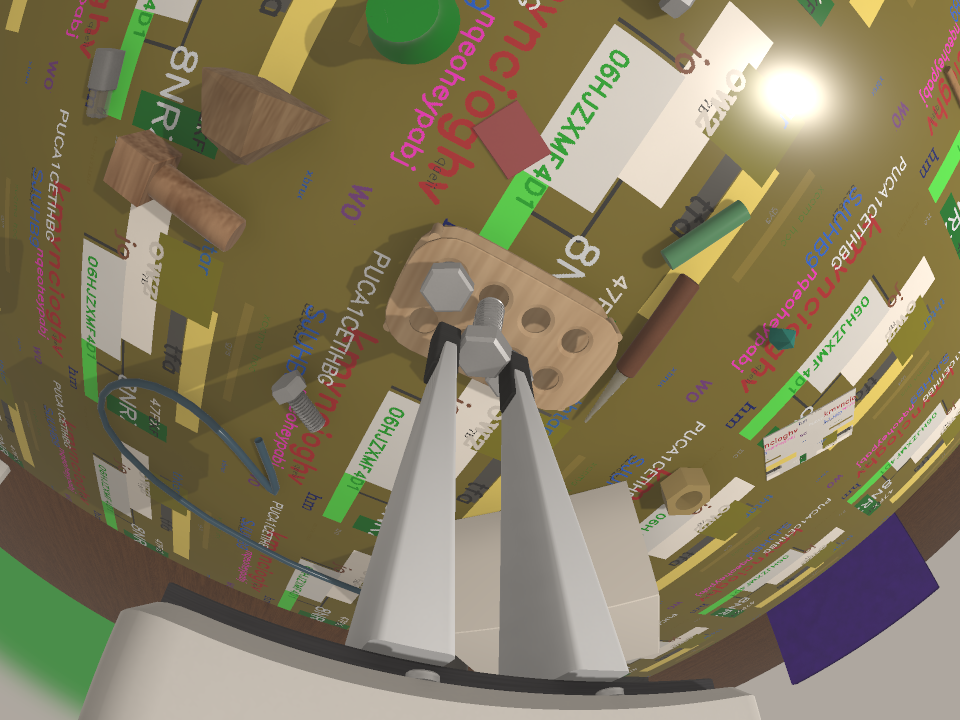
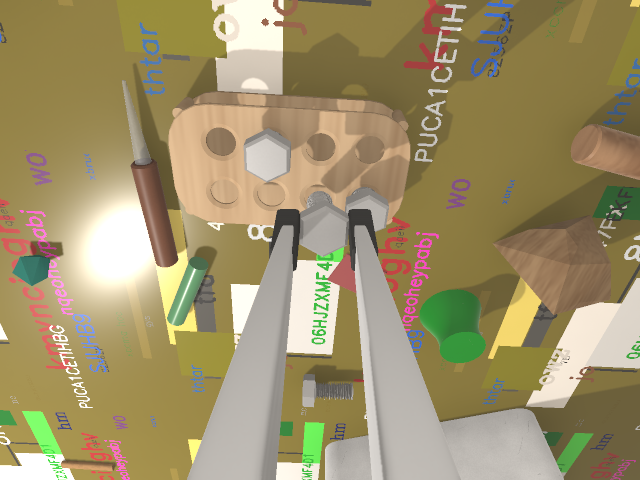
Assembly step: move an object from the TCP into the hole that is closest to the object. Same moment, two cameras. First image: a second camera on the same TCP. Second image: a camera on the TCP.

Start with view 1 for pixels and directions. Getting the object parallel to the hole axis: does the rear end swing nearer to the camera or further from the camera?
Nearer
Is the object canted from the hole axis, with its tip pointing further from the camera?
No
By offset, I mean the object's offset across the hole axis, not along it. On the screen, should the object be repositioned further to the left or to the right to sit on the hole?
It should be repositioned further to the right.
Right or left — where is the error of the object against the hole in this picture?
Left
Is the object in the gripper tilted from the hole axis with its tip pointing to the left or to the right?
Right
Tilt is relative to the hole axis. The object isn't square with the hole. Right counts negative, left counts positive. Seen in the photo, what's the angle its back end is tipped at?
8°
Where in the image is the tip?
(491, 308)
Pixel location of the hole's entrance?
(493, 299)
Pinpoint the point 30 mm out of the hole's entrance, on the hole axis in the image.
(496, 333)
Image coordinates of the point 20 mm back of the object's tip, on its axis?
(485, 336)
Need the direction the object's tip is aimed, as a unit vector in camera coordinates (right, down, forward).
[0.13, -0.63, 0.77]
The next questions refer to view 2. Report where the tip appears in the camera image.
(319, 202)
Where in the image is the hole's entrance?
(317, 197)
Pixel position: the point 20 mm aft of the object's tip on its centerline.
(322, 219)
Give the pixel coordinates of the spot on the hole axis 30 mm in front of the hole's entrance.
(316, 232)
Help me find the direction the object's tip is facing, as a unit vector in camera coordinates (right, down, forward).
[-0.07, -0.40, 0.92]
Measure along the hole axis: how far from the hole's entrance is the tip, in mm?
7 mm
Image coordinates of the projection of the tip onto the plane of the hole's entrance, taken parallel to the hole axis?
(319, 195)
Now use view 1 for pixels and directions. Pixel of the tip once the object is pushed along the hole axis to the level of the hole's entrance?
(490, 301)
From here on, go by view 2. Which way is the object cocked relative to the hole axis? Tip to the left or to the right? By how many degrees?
4° left
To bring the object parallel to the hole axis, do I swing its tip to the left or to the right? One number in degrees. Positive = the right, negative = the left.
+4
